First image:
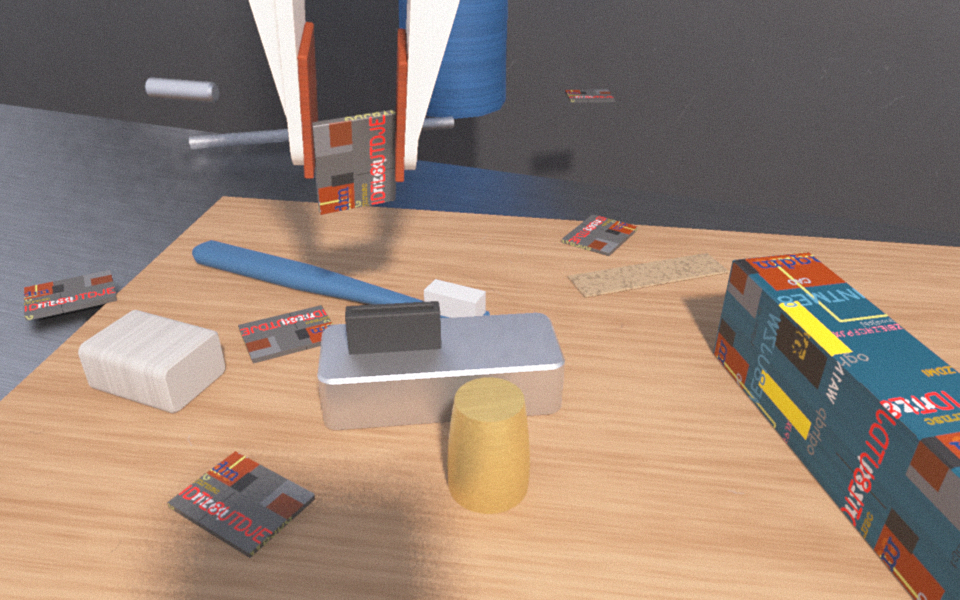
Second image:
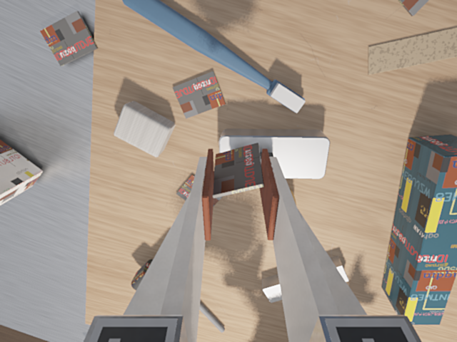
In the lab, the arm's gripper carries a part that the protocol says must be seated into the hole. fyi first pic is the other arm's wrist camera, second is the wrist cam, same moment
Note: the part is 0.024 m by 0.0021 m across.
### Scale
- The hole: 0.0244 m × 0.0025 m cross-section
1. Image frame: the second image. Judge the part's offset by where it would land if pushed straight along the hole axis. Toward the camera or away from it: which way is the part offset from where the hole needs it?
Toward
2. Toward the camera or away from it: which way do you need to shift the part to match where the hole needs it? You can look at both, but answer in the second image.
Away
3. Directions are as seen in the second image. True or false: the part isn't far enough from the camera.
True
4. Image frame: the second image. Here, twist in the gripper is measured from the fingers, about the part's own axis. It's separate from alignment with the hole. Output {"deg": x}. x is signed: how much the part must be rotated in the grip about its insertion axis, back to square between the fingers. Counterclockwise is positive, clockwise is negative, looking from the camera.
{"deg": -19}
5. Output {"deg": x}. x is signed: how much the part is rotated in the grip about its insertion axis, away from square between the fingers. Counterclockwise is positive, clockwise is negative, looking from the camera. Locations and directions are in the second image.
{"deg": 19}
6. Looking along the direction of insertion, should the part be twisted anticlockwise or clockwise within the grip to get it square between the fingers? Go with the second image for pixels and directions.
clockwise
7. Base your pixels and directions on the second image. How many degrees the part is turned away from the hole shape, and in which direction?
18° counterclockwise
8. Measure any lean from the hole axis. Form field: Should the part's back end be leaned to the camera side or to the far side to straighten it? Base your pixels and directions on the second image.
The back end should be leaned 16° to the camera side.
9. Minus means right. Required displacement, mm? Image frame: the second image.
-9.5 mm
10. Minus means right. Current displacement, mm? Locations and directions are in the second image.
9.5 mm
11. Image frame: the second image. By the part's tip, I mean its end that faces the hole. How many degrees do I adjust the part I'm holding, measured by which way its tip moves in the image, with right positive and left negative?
4°
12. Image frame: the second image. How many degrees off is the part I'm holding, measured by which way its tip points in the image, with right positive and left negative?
-4°
